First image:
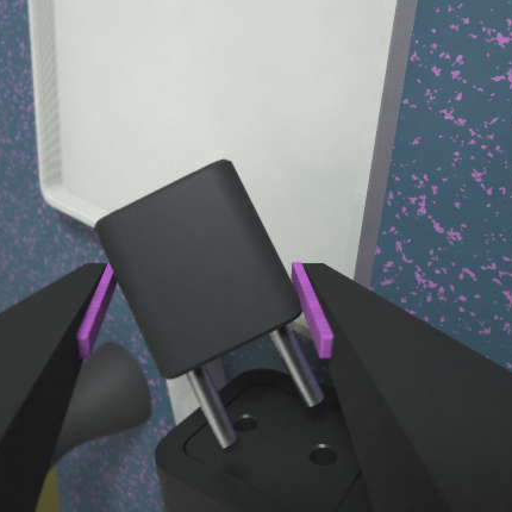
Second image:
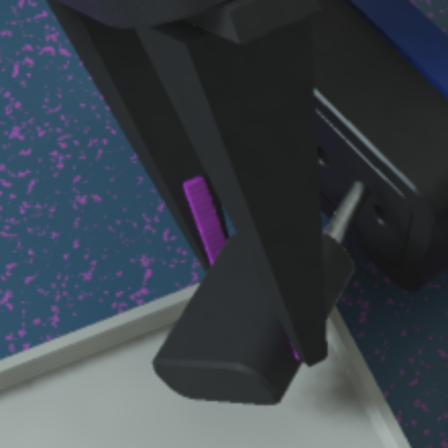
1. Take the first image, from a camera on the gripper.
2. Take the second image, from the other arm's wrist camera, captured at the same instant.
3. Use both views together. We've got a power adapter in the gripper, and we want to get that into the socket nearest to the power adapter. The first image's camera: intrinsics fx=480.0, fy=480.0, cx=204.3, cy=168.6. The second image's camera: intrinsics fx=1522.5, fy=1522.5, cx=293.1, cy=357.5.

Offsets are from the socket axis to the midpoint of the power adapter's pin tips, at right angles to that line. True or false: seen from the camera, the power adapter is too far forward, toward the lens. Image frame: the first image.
True
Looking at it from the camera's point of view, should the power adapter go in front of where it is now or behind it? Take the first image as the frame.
behind
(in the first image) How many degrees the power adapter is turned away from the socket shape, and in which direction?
42° counterclockwise
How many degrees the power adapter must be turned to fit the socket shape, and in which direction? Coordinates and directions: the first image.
42° clockwise
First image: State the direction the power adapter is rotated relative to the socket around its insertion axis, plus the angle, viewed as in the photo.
counterclockwise, 42°
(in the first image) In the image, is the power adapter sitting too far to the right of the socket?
No
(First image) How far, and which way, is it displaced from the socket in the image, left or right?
1.5 mm left
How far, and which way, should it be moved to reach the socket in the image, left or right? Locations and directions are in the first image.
1.5 mm right
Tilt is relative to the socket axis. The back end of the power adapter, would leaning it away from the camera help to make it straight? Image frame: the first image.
No
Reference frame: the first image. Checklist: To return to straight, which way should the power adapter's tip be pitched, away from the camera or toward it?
The tip should be pitched 14° away from the camera.
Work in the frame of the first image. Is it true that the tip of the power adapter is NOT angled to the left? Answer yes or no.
yes
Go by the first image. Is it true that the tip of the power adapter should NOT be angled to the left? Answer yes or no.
no
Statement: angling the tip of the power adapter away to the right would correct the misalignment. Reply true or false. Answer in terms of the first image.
false
